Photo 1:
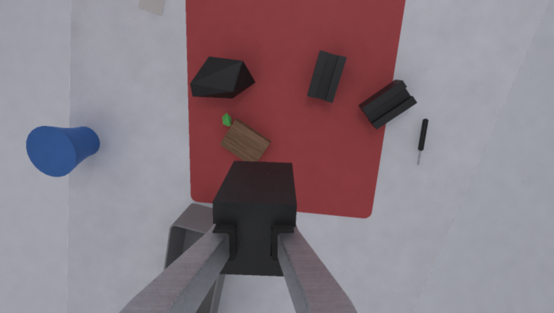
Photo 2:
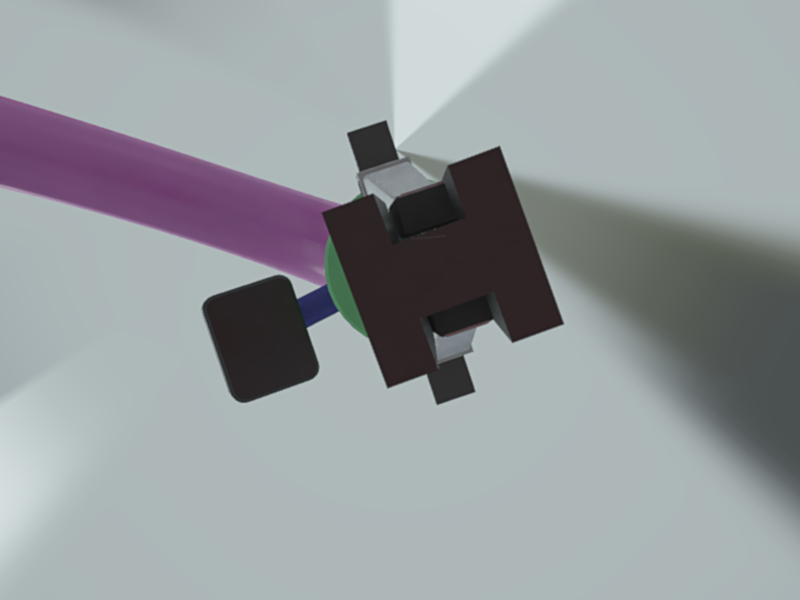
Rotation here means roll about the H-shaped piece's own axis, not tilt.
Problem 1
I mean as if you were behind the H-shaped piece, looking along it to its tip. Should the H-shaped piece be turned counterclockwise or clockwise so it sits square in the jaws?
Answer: counterclockwise
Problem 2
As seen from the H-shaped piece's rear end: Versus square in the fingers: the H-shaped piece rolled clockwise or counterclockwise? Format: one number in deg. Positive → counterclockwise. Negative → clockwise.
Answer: -2
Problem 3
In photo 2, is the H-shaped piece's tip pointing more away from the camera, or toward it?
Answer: toward
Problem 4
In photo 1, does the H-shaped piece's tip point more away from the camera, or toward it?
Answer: away
